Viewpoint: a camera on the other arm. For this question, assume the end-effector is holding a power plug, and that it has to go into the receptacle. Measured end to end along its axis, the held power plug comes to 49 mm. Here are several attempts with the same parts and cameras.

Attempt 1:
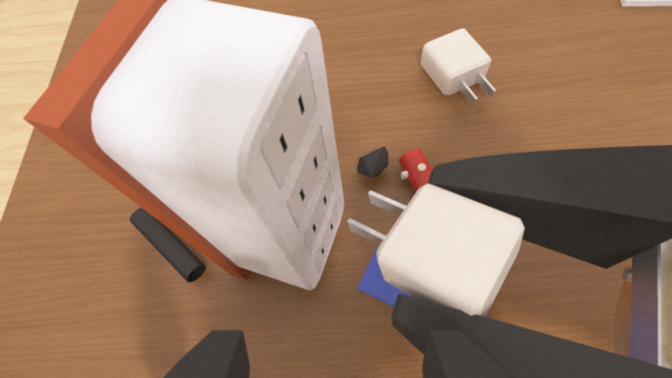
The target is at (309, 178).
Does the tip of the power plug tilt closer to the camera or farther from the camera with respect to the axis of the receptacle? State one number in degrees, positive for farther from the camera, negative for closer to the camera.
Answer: 20

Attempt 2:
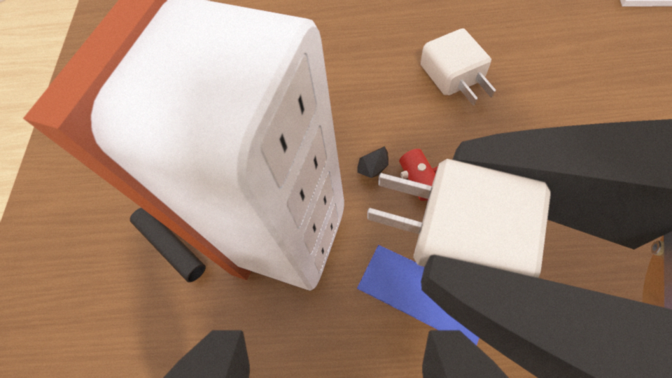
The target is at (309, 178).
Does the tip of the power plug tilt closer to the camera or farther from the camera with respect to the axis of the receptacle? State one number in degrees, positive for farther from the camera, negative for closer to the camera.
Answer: 0

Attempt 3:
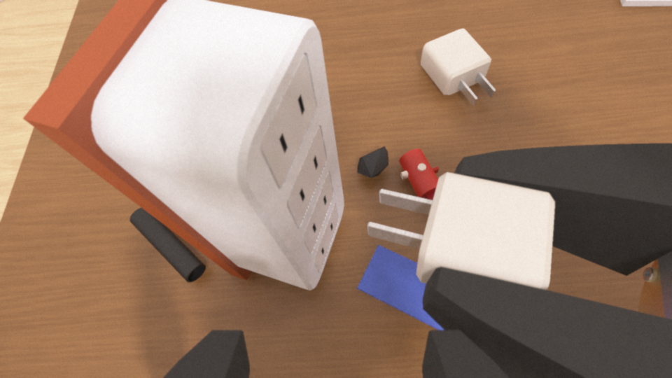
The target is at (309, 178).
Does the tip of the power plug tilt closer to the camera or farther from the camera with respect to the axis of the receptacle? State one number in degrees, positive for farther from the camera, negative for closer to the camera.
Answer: 5

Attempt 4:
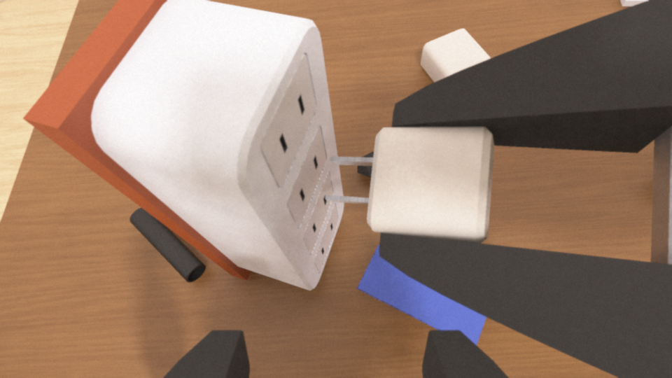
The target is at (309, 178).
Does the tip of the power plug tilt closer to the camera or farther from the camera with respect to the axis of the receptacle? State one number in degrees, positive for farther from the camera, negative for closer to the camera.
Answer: 13

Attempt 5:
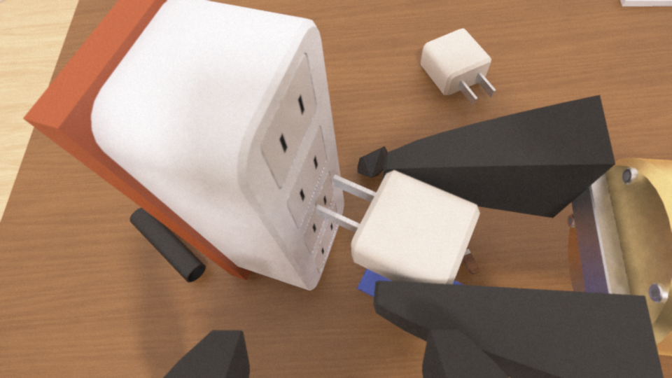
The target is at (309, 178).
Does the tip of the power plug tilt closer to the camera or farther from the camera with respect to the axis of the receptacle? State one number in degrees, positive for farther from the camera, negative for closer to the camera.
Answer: 2

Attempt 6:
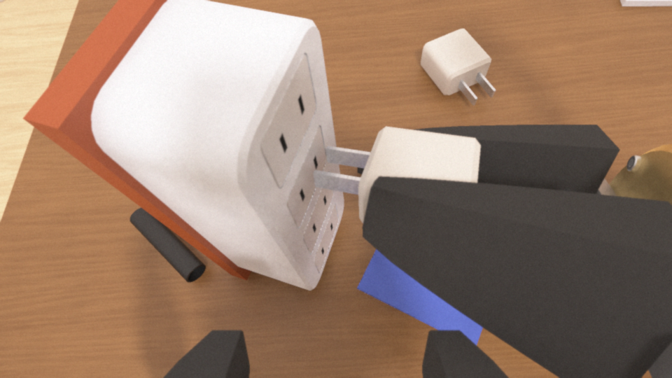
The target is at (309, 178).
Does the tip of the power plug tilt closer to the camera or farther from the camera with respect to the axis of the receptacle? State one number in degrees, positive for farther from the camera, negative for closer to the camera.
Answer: 3

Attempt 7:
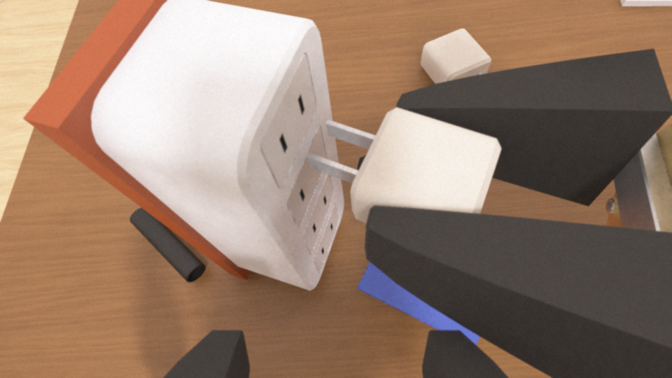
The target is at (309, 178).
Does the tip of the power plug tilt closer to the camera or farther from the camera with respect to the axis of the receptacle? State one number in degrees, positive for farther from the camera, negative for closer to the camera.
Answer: 3

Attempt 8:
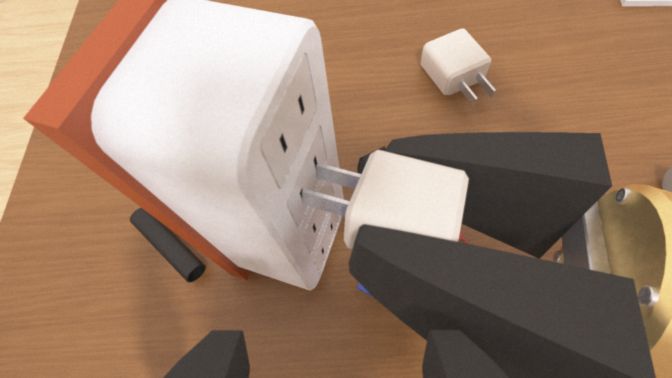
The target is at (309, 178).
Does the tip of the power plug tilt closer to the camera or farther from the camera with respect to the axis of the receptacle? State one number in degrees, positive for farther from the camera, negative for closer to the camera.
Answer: 0
